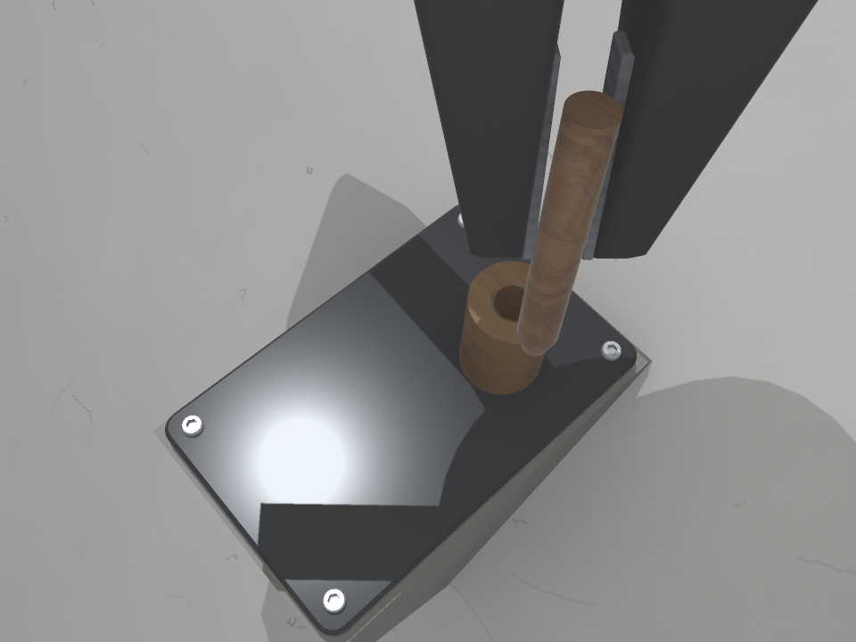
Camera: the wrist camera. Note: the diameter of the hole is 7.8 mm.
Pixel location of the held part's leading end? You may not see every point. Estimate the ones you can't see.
(534, 346)

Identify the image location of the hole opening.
(514, 301)

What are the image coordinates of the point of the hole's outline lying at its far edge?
(519, 284)

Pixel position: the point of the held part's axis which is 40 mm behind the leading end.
(582, 150)

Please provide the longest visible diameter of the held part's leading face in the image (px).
24 px

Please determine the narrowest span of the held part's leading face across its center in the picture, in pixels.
19 px

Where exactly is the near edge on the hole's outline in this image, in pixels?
(509, 318)

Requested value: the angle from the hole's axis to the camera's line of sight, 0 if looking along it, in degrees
30 degrees

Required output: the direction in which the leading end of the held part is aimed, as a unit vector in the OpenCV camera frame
[-0.03, 0.58, 0.81]

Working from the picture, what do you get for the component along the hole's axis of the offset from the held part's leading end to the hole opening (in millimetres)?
21.8 mm

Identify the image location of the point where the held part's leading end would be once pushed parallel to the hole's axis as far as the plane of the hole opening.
(515, 399)

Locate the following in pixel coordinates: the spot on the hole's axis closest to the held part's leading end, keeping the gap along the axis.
(531, 237)

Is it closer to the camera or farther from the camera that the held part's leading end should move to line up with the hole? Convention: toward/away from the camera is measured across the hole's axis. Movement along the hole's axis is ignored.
farther

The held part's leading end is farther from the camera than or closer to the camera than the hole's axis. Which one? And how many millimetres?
closer, 19.5 mm

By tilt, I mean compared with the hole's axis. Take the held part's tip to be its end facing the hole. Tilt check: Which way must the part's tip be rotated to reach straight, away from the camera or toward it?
The tip must be rotated 8° away from the camera.

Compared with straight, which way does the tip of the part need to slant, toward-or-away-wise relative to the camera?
Away from the camera

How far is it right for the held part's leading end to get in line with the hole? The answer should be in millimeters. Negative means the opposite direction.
-5.4

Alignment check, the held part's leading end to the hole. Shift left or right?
left
